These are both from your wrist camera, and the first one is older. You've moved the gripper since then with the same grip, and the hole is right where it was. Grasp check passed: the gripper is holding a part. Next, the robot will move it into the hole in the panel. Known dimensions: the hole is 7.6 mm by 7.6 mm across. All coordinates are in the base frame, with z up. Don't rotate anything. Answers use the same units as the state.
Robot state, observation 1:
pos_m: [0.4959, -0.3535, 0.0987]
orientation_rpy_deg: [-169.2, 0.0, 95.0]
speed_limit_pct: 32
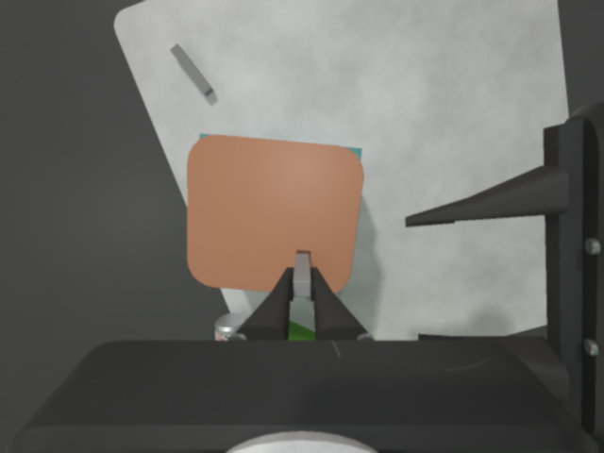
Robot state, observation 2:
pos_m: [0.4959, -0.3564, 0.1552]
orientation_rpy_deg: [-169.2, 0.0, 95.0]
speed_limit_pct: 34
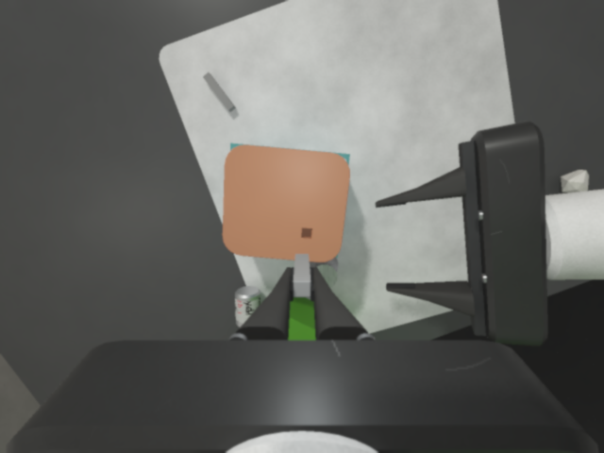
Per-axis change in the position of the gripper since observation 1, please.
[0.0000, -0.0029, 0.0565]
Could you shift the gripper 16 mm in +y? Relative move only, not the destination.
[0.0000, 0.0160, 0.0000]
